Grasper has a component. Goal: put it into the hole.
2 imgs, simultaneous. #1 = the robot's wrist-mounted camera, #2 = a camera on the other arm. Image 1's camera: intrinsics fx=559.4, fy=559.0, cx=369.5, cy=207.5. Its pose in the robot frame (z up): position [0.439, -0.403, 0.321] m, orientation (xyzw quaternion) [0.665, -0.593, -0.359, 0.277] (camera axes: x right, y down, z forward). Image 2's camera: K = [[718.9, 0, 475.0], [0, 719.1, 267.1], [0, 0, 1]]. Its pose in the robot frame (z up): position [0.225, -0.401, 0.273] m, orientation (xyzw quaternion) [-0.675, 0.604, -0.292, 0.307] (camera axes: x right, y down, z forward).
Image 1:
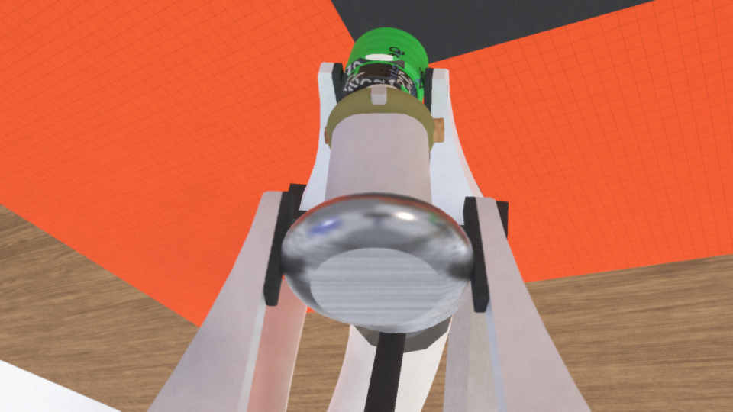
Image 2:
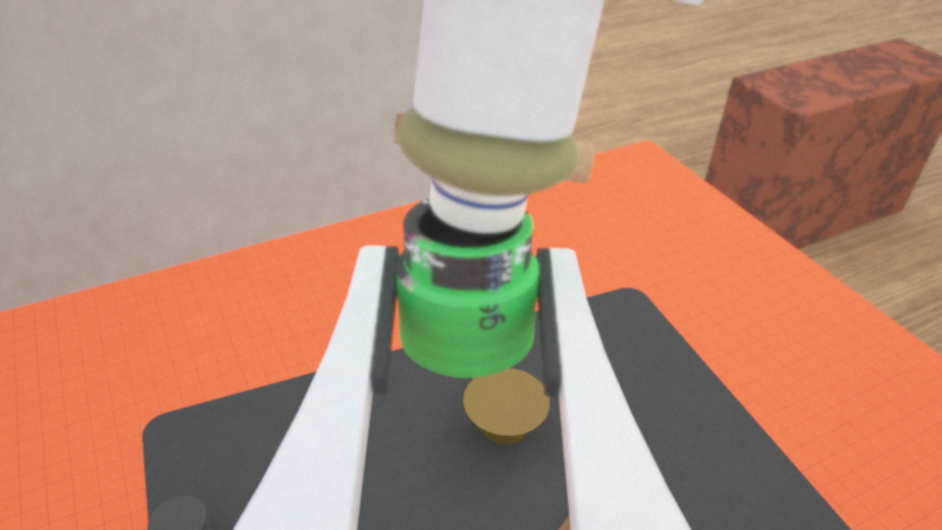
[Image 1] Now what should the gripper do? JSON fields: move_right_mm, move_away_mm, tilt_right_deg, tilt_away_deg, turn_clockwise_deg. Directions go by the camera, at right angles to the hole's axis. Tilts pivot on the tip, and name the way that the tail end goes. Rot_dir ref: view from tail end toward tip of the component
{"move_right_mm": -1.0, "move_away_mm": 2.0, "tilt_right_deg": -7, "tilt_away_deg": 2, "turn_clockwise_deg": 0}
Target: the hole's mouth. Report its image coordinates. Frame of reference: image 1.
(377, 109)
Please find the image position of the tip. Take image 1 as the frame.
(381, 107)
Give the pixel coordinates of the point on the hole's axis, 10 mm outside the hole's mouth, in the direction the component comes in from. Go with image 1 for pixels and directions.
(371, 130)
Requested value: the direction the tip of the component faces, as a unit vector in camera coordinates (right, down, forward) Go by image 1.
[0.03, -0.72, 0.69]
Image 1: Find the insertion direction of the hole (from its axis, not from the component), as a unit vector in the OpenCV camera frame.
[0.16, -0.72, 0.68]
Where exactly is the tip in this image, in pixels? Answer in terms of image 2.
(476, 209)
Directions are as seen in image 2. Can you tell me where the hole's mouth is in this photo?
(468, 220)
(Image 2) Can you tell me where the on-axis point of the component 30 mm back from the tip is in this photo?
(506, 34)
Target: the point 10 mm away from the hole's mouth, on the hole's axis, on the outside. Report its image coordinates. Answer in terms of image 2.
(468, 166)
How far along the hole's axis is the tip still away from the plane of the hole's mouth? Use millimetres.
1 mm
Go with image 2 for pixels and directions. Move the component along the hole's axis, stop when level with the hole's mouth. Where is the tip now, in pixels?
(476, 215)
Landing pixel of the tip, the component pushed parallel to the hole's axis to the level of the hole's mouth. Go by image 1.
(381, 104)
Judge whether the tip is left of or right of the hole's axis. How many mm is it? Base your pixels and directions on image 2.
Right, 1 mm
